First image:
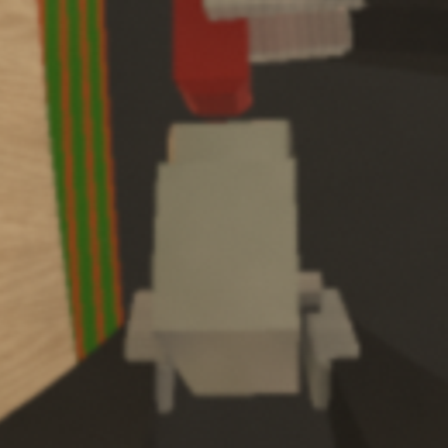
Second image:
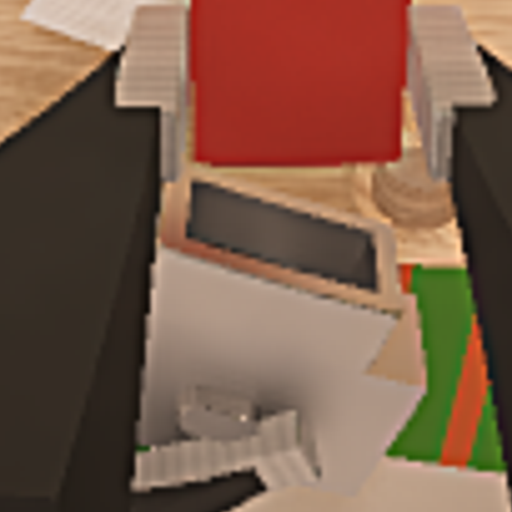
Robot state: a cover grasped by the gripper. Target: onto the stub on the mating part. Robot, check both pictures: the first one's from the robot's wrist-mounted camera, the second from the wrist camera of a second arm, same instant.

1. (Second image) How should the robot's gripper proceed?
Tilt the cover's rear end 20 degrees right, pivoting on its leading end. Move the cover 1.2 mm right and 3.4 mm farther from the camera. Then push it straight on.
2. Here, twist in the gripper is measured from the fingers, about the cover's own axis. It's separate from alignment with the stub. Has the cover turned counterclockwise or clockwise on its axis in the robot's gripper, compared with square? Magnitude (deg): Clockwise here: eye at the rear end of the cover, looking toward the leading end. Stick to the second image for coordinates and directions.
6 degrees counterclockwise
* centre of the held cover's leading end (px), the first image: [237, 166]
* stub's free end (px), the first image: [215, 105]
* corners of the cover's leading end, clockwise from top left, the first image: [168, 123], [292, 118], [293, 201], [192, 204]
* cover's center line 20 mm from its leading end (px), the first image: [237, 286]
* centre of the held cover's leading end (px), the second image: [284, 235]
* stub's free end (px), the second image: [295, 148]
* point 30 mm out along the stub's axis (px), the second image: [291, 337]
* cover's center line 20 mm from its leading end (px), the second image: [227, 349]
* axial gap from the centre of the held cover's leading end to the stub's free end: 10.2 mm
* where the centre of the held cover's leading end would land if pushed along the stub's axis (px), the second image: [285, 165]
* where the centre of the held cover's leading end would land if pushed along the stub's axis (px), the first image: [236, 103]
